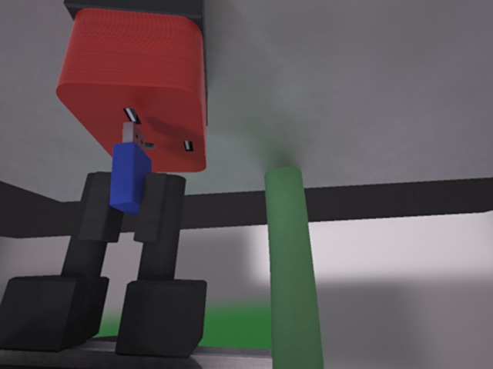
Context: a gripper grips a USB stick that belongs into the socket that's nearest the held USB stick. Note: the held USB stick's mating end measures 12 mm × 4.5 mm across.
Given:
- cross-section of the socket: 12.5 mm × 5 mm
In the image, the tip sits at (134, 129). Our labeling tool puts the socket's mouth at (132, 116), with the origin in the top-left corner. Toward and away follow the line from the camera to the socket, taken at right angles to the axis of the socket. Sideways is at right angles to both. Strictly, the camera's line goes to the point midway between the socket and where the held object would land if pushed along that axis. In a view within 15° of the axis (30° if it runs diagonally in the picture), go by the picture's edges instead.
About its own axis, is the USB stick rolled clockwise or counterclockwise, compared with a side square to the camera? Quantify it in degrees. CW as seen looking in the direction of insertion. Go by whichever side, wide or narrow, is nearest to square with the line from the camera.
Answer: 26° counterclockwise
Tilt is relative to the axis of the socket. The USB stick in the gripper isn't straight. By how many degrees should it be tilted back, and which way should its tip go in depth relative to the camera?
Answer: 3°, tip toward the camera
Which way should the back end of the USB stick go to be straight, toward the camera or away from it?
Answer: Away from the camera, by 3°.
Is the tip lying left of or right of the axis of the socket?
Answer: Right
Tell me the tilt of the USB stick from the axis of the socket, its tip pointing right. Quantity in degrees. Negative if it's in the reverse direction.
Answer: -4
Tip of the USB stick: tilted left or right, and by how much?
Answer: Left by 4°
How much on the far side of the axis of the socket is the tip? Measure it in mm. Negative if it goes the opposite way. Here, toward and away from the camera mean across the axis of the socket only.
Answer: -2
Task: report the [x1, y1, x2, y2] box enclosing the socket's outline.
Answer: [122, 108, 142, 124]
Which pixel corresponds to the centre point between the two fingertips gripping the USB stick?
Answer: (137, 177)
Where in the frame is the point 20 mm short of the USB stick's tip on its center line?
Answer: (133, 168)
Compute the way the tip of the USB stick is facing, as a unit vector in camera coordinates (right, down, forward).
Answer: [-0.14, -0.93, 0.34]
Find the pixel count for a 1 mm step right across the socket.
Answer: 2.4
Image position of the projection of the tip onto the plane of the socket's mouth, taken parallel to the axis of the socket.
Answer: (136, 115)
